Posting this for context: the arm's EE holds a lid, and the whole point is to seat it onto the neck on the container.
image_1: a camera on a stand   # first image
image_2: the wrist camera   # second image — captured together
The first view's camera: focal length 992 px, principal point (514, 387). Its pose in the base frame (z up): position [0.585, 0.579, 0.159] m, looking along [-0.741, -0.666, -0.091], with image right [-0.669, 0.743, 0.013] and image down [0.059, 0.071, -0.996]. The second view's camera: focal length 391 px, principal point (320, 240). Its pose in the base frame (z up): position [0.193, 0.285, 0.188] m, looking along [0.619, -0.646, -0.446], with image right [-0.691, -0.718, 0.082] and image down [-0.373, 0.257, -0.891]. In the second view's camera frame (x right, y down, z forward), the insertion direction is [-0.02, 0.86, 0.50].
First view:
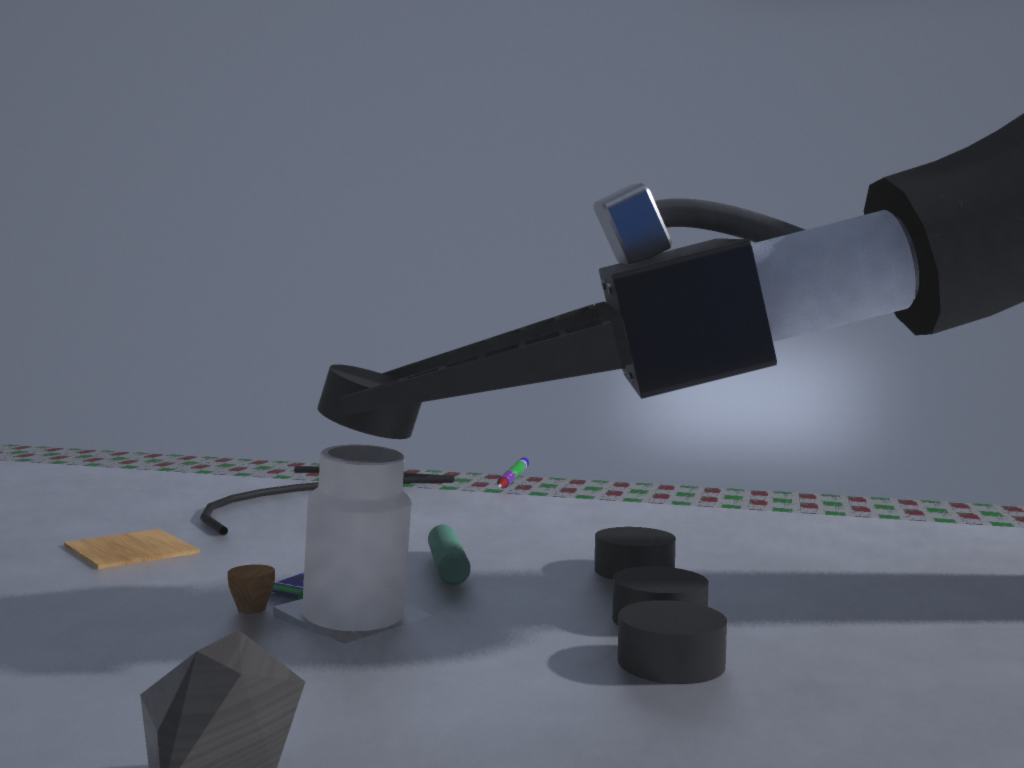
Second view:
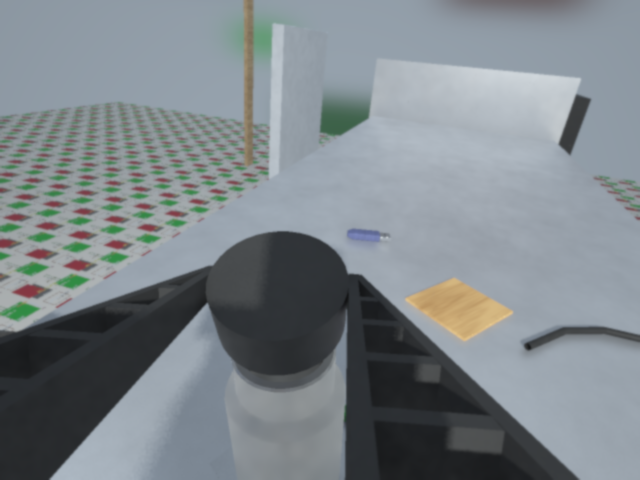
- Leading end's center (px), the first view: (364, 421)
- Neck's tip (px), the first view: (362, 453)
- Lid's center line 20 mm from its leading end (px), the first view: (376, 382)
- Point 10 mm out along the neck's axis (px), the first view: (363, 433)
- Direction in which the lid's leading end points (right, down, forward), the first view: [-0.31, 0.94, 0.14]
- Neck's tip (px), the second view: (284, 347)
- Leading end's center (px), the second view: (282, 316)
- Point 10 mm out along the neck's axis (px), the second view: (283, 327)
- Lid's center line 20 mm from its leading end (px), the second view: (278, 280)
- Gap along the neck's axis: 15.7 mm
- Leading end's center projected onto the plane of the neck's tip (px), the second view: (283, 347)
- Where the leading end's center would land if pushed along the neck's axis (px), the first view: (362, 453)
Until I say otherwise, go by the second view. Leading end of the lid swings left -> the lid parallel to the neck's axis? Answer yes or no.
Yes
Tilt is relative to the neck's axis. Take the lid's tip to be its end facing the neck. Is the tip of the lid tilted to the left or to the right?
The tip is tilted to the right.
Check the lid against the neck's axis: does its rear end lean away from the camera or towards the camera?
Towards
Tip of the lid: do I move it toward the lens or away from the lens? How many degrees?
Toward the lens, 13°
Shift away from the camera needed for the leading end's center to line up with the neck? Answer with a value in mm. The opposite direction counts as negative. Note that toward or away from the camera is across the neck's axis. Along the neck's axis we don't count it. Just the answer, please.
0.0
